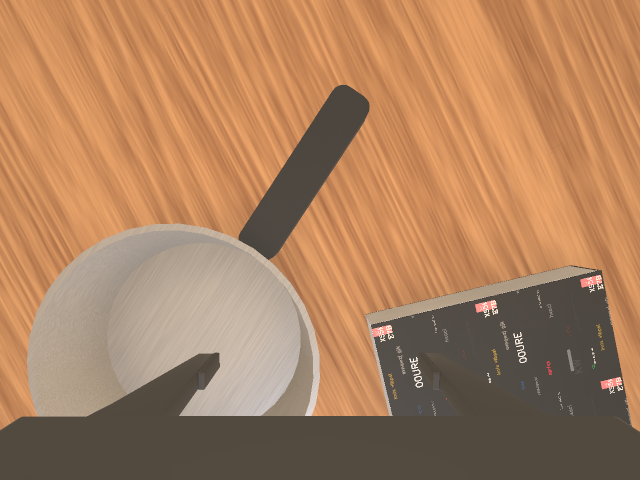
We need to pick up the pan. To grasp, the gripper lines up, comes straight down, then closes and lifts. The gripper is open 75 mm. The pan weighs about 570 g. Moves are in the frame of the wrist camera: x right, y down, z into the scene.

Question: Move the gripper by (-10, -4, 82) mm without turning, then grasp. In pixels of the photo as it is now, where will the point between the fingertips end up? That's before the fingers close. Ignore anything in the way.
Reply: (303, 305)

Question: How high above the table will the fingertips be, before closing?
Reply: 14 mm

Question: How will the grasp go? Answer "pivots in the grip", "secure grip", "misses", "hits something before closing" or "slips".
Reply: pivots in the grip

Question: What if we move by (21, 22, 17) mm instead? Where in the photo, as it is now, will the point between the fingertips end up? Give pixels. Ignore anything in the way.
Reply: (367, 396)

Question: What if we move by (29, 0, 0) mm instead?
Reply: (394, 359)

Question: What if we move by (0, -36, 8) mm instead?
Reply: (319, 264)

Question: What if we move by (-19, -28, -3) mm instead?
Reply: (268, 286)

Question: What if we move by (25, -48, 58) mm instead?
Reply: (364, 236)

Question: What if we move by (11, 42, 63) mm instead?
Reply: (337, 391)

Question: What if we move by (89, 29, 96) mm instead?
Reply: (450, 349)

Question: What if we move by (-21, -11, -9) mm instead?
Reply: (259, 338)
